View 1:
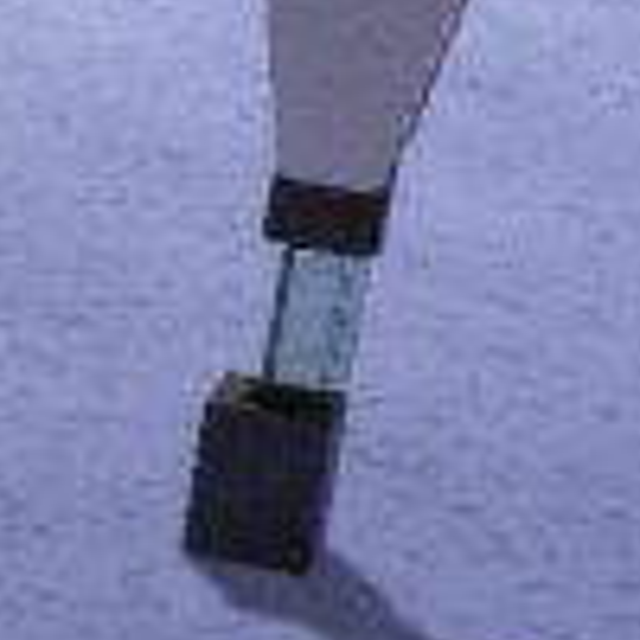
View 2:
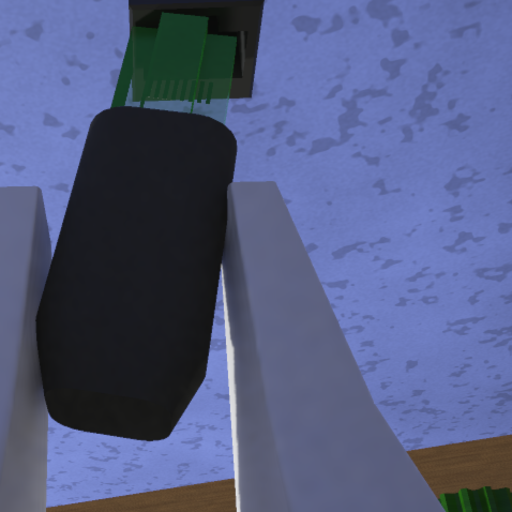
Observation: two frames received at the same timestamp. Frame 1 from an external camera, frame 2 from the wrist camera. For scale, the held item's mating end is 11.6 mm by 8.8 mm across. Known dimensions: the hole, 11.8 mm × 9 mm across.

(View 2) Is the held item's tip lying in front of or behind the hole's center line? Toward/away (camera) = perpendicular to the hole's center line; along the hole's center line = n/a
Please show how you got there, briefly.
View 2: tip at (183, 53), hole at (194, 56)
View 1: tip at (295, 386), hole at (278, 397)
Let g be the gap along the axis, d the offset away from view 2's camera, and s the offset to the right in view 2
s ≈ -1.2 mm
In view 2 it looks -0.5 mm out along the axis: 0.65 g + 0.76 d + 0.01 s = -0.5
In view 1 it looks 1.5 mm out along the axis: 0.96 g - 0.26 s = 1.5
Solving: g = 1.2 mm, d = -1.7 mm
So: In front
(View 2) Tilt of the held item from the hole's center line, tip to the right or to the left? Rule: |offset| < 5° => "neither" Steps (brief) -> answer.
Tip at (183, 53)
30 mm back along its center line: (138, 270)
If it were straight, that would be at (199, 273)
The difference has a component of 60.6 px to the left
At about 10.78 px/mm, that's 60.6 / 10.78 = 5.6 mm
Its rear end leans asin(5.6 / 30) = 11° that way, so its tip points to the right
So: Right
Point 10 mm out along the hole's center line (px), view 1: (293, 308)
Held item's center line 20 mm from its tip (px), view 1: (329, 202)
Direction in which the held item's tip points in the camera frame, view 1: [-0.18, 0.96, 0.22]
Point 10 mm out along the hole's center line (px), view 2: (199, 119)
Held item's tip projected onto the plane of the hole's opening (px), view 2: (182, 46)
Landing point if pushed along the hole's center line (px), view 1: (293, 396)
